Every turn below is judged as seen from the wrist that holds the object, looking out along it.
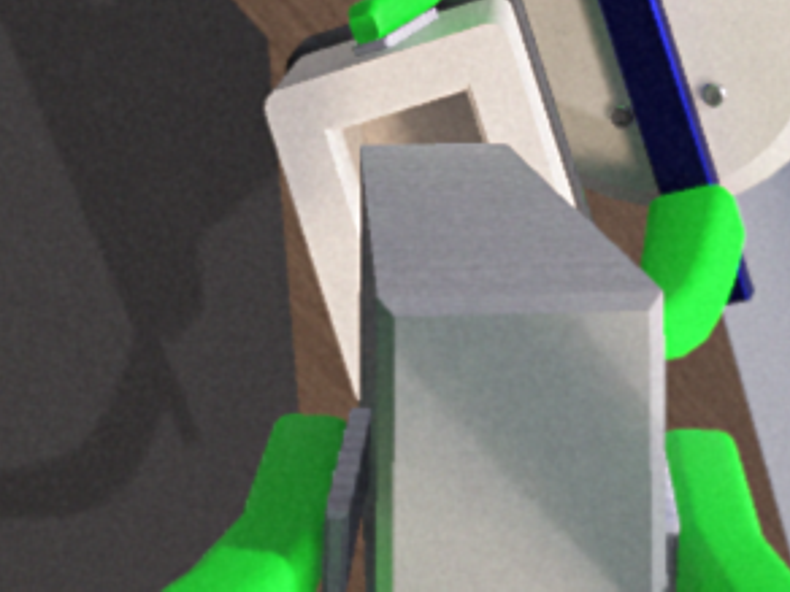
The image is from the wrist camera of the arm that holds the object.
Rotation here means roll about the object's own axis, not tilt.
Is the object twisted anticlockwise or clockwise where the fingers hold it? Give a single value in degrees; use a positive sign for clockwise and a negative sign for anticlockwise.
-3

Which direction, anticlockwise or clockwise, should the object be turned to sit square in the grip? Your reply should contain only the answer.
clockwise
